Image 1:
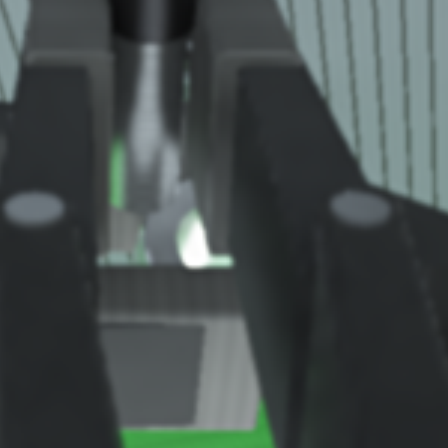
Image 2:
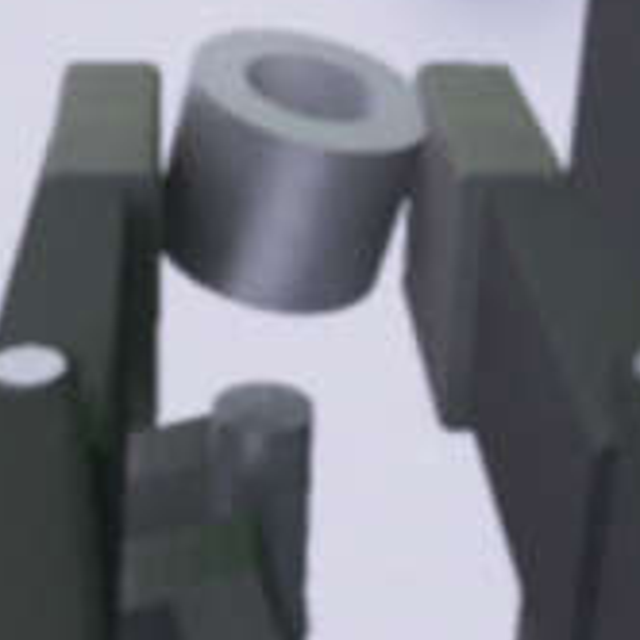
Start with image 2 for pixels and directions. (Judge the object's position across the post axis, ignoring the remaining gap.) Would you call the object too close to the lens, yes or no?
No
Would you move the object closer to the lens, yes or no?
Yes
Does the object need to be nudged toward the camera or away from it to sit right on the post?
Toward it
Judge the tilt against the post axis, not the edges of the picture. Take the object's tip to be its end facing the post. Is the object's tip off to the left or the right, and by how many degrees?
The left, 13°
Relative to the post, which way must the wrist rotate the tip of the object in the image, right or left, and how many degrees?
Right, 13 degrees
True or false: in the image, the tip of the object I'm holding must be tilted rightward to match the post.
True
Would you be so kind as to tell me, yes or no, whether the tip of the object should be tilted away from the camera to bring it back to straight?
No
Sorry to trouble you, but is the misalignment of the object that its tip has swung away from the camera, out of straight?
Yes
